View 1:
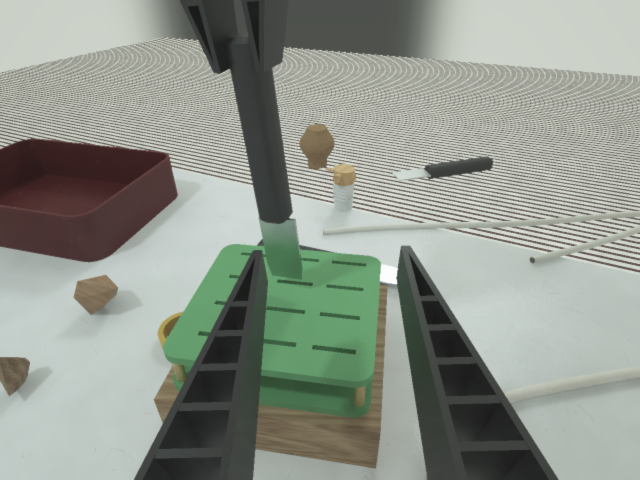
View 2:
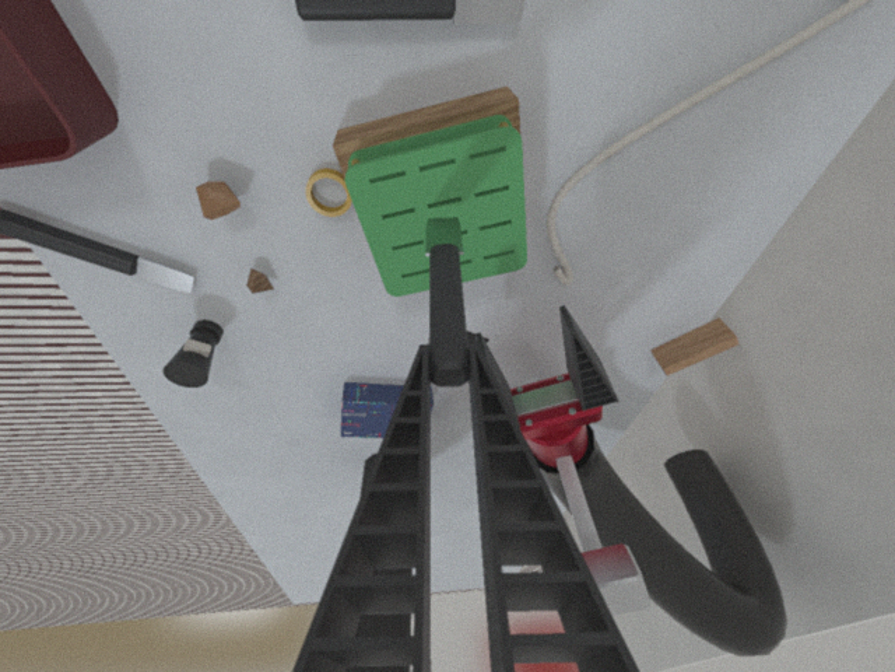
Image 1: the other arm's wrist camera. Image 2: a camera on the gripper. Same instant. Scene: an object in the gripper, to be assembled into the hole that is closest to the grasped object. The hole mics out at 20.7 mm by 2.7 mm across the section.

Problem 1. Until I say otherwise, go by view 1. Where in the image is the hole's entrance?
(294, 282)
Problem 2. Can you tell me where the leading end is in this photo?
(286, 277)
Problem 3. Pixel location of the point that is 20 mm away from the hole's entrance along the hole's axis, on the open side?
(293, 254)
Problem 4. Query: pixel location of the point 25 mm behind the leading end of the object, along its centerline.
(280, 239)
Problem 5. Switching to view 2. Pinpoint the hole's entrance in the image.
(444, 202)
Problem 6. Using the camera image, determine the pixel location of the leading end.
(443, 218)
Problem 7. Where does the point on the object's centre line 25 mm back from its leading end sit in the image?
(443, 240)
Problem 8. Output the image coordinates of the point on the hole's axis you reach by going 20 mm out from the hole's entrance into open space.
(448, 218)
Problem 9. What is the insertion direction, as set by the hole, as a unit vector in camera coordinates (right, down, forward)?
[-0.09, -0.69, 0.72]
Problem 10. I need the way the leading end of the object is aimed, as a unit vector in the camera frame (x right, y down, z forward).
[-0.01, -0.71, 0.71]
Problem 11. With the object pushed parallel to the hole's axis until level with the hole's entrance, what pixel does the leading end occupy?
(441, 212)
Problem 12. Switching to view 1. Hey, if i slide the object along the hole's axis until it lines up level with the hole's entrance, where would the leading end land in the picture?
(287, 288)
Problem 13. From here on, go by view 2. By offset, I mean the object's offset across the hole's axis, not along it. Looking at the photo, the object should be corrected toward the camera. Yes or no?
Yes
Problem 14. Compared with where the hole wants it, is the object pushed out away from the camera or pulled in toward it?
Pushed out
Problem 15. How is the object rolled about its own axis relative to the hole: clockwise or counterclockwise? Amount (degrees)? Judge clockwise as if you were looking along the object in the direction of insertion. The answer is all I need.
10 degrees clockwise
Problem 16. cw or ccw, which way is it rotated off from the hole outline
cw
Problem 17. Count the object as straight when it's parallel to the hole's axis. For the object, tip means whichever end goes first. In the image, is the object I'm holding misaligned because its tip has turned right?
Yes
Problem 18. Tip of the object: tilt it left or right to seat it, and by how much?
Left by 5°
